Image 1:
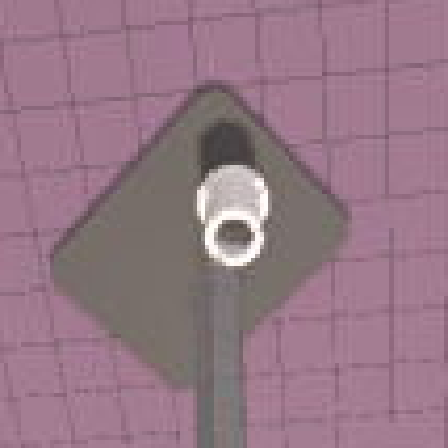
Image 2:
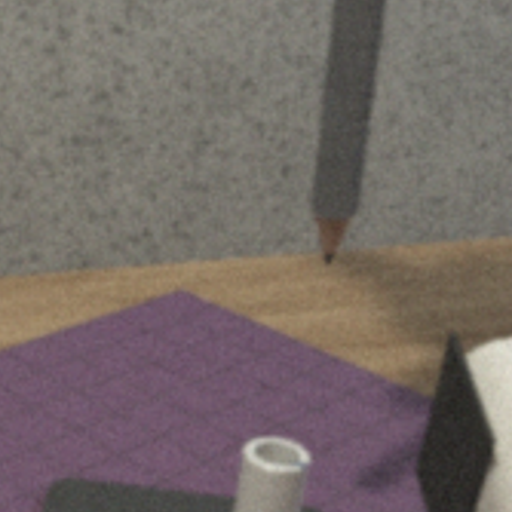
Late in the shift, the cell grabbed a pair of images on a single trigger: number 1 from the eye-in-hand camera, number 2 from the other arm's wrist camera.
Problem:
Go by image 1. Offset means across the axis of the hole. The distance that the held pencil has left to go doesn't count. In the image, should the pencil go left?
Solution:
No
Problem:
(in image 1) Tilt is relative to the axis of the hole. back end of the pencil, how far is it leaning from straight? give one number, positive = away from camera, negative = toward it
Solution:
+6°
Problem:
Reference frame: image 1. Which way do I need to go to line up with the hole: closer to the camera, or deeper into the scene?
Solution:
Deeper into the scene.
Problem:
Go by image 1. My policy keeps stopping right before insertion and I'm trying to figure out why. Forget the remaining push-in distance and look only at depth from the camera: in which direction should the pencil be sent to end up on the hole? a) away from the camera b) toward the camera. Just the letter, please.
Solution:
a
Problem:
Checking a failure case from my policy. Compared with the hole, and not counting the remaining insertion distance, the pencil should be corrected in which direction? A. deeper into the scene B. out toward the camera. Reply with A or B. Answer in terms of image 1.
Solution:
A
